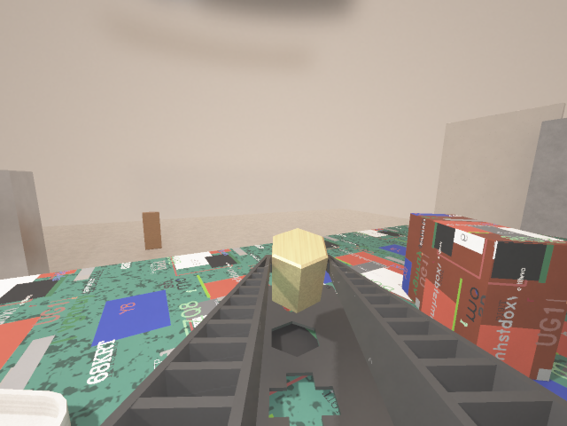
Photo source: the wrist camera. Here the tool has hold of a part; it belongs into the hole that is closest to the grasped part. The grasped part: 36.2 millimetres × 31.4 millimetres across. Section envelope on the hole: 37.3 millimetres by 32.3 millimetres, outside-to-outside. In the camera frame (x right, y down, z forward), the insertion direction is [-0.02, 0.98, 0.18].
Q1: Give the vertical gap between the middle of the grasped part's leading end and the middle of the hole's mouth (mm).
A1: 34.2 mm

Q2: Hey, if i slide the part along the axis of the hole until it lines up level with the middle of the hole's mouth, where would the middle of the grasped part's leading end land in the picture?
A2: (294, 335)

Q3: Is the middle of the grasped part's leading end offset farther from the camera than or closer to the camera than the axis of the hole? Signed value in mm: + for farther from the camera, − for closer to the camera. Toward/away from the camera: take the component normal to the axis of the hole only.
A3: 1.6

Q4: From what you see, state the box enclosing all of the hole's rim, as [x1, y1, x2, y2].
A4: [271, 321, 319, 355]

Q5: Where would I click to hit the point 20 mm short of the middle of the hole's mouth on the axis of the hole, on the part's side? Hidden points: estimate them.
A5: (295, 311)

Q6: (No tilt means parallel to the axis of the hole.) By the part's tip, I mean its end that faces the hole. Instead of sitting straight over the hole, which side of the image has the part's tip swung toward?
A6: Left

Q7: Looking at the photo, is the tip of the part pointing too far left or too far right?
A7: It's pointing too far left.

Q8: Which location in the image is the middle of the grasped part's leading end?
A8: (295, 290)

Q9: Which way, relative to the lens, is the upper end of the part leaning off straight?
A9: Toward the lens

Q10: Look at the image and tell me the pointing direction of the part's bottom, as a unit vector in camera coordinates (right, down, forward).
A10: [-0.03, 0.83, 0.56]

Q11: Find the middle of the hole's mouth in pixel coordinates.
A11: (294, 337)

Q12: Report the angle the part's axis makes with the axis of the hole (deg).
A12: 24°
